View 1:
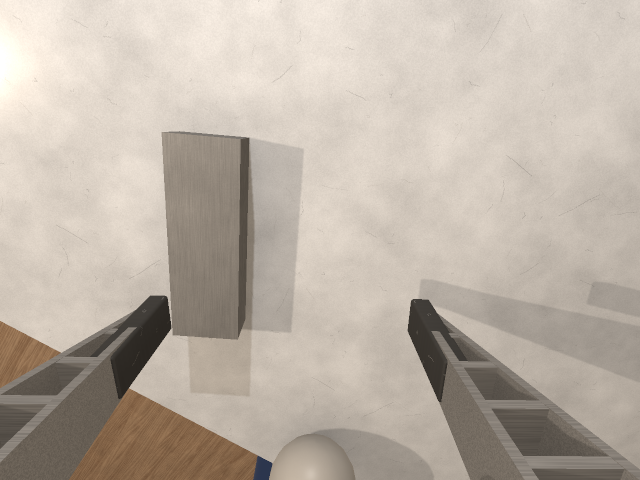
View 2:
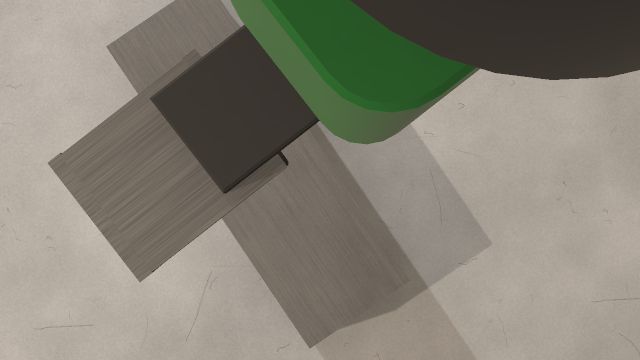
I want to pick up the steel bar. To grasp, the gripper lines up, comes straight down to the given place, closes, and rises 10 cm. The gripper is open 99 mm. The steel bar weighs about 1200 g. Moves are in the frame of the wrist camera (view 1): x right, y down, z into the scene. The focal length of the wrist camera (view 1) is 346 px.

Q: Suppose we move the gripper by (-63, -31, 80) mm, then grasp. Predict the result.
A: It's held firmly, and lifts cleanly.

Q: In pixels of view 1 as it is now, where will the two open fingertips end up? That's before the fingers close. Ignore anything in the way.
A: (126, 238) and (280, 240)

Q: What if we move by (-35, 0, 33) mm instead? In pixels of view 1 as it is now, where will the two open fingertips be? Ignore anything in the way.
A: (129, 298) and (323, 301)

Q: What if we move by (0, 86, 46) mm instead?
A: (206, 451) and (387, 453)

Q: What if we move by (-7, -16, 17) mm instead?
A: (171, 269) and (385, 272)

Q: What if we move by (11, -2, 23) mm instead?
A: (214, 298) and (419, 301)

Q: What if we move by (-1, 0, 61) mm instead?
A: (212, 290) and (380, 293)

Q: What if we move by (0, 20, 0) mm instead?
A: (170, 360) and (408, 362)

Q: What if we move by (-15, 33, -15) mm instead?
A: (112, 409) and (379, 411)
